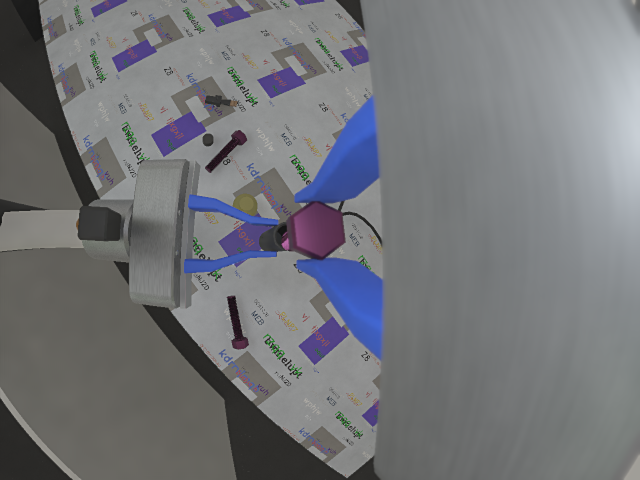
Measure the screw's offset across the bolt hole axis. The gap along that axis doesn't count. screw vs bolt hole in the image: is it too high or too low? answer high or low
low

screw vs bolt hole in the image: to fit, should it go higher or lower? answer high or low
high

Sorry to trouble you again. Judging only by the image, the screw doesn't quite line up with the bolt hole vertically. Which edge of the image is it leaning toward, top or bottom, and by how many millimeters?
Bottom, 5 mm

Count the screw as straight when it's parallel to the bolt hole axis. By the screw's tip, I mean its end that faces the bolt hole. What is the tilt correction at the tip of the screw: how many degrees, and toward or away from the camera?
7° toward the camera

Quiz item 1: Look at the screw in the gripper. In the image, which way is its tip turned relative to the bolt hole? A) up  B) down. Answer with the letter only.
B

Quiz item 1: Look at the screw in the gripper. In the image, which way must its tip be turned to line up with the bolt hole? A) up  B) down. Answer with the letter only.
A
